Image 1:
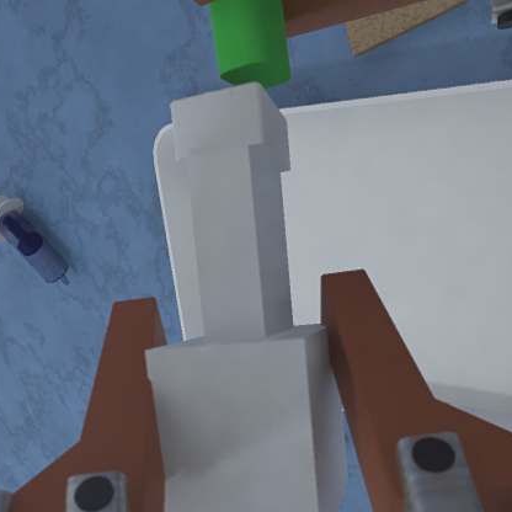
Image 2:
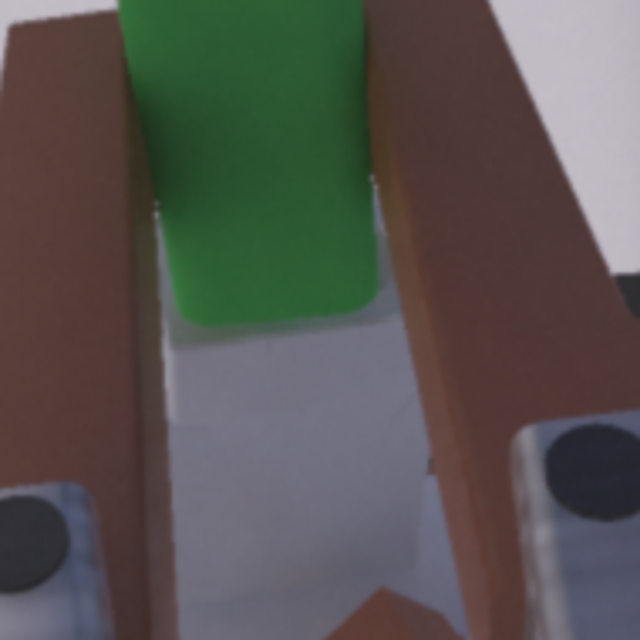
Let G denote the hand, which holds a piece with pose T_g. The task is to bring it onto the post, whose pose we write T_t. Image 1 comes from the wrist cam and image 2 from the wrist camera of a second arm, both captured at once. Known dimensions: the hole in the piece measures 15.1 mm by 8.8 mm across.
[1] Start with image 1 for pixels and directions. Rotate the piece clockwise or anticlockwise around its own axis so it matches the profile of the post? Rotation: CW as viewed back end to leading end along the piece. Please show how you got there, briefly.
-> Across its leading end, its midline runs from [192, 120] to [274, 102]
Matched to the post, that would run from [195, 121] to [272, 100]
So it's rolled about 9° clockwise
Answer: anticlockwise
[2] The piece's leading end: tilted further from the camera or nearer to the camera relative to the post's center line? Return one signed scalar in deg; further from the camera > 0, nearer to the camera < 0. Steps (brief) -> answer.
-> Leading end at [232, 111]
50 mm back along its center line: [261, 420]
If it were straight, that would be at [277, 412]
The difference has a component of 7.0 px nearer to the camera
At about 1.68 px/mm, that's 7.0 / 1.68 = 4.2 mm
Its back end leans asin(4.2 / 50) = 5° that way, so its leading end points further from the camera
Answer: +5
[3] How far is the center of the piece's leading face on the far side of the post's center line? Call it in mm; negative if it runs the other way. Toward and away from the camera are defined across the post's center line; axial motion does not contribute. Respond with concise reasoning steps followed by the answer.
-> Image 1: leading end at [232, 111], post at [256, 77]
Image 2: leading end at [289, 262], post at [275, 280]
Let g be the gap along the axis, d the offset away from image 1's camera, and s the offset to the right in image 1
s ≈ -4.4 mm
In image 1 it looks 4.0 mm out along the axis: 0.96 g + 0.27 d + 0.01 s = 4.0
In image 2 it looks 1.1 mm across the axis (right is positive): 0.94 d + 0.33 s = 1.1
Solving: g = 3.4 mm, d = 2.7 mm
Answer: +2.7
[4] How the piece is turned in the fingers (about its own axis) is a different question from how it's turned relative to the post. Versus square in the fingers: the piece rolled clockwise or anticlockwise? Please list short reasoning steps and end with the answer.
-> Across its leading end, its midline runs from [192, 120] to [274, 102]
Square in the fingers, that would run from [189, 116] to [275, 106]
So it's rolled about 16° anticlockwise
Answer: anticlockwise
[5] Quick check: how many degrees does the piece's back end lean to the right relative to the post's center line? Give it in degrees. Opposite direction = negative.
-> -3
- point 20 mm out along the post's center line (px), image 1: [275, 212]
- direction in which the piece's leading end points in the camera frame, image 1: [-0.10, -0.99, -0.11]
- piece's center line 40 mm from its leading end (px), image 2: [283, 572]
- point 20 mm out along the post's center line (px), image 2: [299, 461]
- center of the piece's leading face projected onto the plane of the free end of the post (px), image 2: [285, 228]
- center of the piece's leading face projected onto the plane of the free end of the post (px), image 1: [229, 88]
